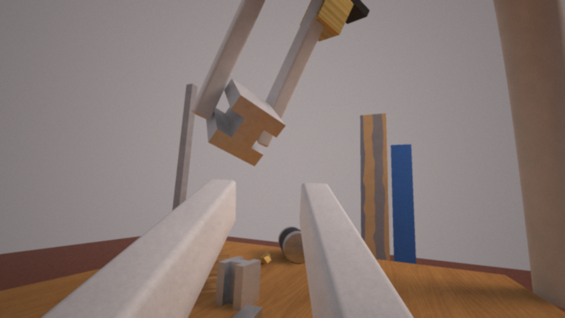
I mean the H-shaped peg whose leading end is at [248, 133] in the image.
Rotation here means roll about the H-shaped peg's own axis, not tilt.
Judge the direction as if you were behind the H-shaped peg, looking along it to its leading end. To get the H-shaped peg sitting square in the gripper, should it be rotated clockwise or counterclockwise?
clockwise

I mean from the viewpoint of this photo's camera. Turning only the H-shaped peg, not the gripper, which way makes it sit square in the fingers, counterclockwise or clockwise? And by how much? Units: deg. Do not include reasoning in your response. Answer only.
5° counterclockwise

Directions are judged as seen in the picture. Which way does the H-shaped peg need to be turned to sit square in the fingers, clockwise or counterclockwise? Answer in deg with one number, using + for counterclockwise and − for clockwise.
5
